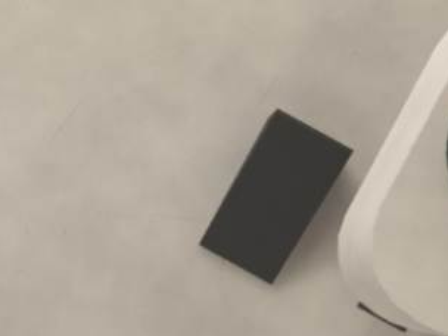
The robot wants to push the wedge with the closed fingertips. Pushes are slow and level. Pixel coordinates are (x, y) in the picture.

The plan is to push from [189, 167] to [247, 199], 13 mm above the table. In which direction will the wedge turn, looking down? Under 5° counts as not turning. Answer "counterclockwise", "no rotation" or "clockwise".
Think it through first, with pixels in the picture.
In the picture, it goes mostly right.
The center of mass is at [282, 181].
The push's line passes below the center of mass.
Pushing right, below the center of mass, turns it counterclockwise.
Answer: counterclockwise
